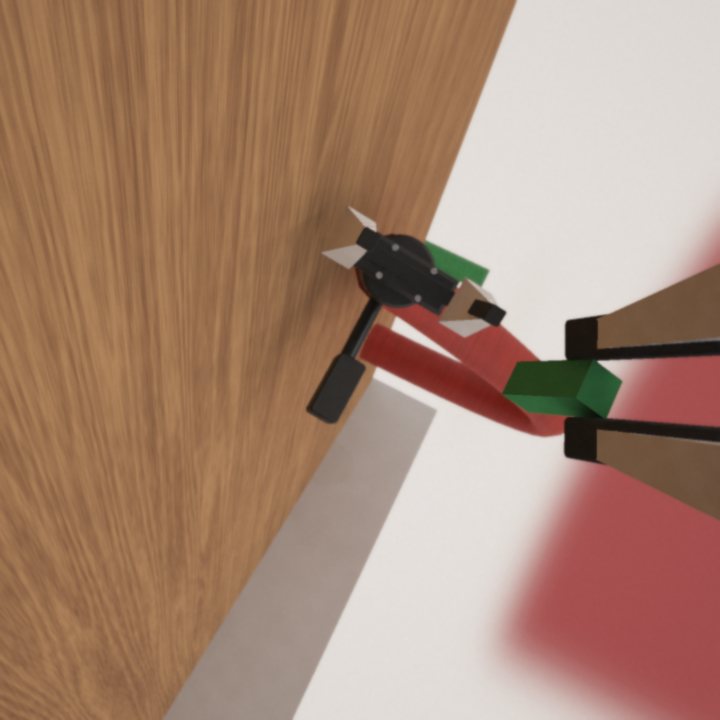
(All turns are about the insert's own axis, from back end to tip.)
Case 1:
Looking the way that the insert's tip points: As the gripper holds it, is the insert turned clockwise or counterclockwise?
clockwise
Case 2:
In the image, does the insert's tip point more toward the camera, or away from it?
away
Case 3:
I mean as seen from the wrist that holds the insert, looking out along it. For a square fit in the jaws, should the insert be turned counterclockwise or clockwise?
counterclockwise
